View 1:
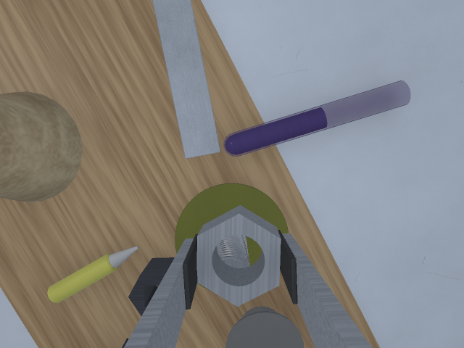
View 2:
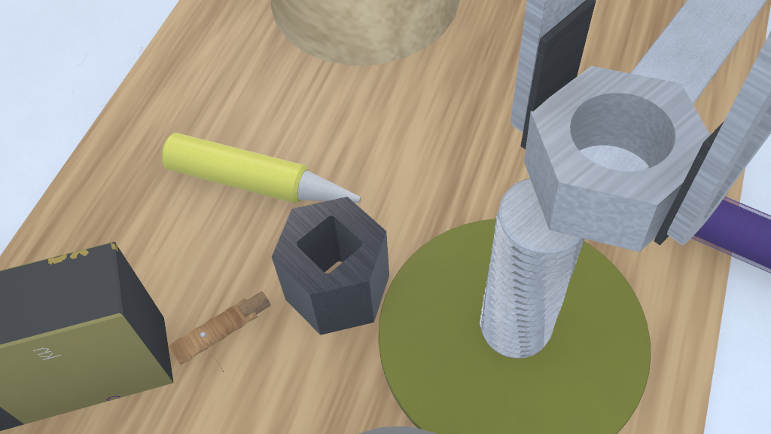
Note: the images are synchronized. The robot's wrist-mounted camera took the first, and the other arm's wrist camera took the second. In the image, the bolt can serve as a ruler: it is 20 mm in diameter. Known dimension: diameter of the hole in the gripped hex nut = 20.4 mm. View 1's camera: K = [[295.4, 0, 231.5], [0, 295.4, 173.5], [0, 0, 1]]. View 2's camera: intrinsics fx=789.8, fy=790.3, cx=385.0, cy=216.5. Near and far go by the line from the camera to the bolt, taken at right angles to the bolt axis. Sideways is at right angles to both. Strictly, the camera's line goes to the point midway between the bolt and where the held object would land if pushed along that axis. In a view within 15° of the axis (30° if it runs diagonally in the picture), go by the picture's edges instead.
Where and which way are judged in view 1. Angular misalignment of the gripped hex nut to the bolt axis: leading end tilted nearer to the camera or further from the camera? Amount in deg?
0°
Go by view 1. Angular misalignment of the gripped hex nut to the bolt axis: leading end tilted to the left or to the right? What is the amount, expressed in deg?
right, 3°
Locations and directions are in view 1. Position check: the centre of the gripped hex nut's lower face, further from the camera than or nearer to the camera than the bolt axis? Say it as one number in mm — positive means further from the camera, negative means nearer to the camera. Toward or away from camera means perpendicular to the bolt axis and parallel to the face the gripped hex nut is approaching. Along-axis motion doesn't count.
-15.2
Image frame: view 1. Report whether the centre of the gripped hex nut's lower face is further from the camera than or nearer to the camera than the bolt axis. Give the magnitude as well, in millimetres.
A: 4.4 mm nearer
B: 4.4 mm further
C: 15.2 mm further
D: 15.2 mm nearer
D
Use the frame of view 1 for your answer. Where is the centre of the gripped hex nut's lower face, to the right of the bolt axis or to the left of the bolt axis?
right
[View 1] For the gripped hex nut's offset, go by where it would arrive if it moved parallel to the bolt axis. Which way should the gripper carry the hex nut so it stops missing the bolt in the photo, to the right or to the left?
It should carry it to the left.
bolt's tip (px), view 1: (229,278)
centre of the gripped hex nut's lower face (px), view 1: (239,246)
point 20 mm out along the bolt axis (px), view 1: (228,301)
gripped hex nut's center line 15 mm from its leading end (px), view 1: (238,258)
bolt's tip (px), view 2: (544,212)
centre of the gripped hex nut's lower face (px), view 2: (607,181)
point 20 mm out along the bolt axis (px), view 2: (558,156)
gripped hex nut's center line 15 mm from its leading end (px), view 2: (620,137)
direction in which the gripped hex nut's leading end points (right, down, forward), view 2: [0.06, 0.56, 0.82]
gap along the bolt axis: 1.0 mm
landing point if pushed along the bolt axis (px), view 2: (606,184)
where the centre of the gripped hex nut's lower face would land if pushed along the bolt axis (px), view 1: (239,245)
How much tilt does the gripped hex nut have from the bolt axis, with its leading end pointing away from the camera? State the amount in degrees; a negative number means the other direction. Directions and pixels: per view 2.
-2
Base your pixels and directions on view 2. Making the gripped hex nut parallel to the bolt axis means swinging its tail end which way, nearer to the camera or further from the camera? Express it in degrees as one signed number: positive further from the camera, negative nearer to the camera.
-2
